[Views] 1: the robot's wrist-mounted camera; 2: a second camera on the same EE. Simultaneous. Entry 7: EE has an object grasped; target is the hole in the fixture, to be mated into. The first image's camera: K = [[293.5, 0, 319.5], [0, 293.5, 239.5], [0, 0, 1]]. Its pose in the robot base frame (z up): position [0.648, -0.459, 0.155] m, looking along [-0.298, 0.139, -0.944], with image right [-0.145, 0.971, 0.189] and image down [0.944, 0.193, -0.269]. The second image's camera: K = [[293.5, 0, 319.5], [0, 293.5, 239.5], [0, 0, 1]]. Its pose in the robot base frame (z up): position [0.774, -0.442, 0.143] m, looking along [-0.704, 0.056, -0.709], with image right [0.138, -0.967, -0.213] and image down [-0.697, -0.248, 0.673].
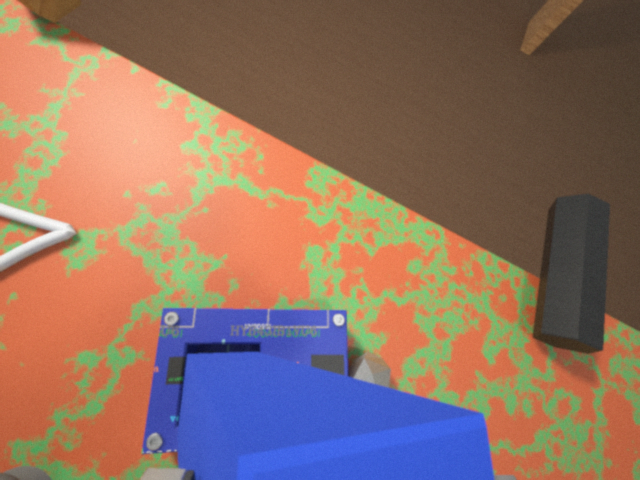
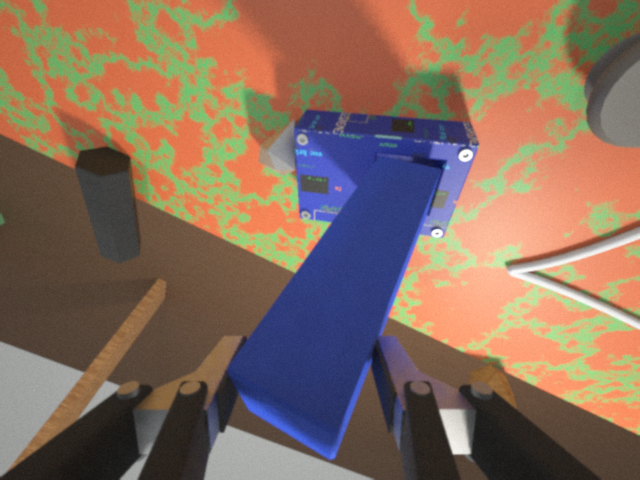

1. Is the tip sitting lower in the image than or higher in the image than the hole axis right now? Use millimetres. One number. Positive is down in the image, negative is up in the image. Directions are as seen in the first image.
2.0
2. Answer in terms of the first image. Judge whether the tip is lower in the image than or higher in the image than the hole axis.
Lower
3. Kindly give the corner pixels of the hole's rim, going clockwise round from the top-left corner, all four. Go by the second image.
[376, 154], [445, 161], [428, 214], [369, 207]
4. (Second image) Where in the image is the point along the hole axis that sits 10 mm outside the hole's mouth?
[403, 195]
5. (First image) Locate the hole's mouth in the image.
[221, 383]
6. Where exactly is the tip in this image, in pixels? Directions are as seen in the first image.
[220, 389]
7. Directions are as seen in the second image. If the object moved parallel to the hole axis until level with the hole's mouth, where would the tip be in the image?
[404, 183]
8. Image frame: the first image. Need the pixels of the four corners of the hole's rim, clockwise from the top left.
[186, 344], [260, 343], [256, 422], [176, 427]
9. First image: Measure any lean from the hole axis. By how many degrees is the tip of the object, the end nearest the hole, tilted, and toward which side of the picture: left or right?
14° to the left
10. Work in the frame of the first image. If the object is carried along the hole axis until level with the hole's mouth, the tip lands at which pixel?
[221, 387]
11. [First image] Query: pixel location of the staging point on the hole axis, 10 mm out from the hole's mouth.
[218, 387]
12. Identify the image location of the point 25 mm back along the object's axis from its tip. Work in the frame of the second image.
[391, 211]
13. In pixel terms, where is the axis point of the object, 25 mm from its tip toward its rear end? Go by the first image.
[228, 399]
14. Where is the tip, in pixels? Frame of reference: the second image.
[404, 187]
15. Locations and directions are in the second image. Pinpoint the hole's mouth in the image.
[404, 186]
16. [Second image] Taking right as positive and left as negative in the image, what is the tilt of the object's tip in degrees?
14°
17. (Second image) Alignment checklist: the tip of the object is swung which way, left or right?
right
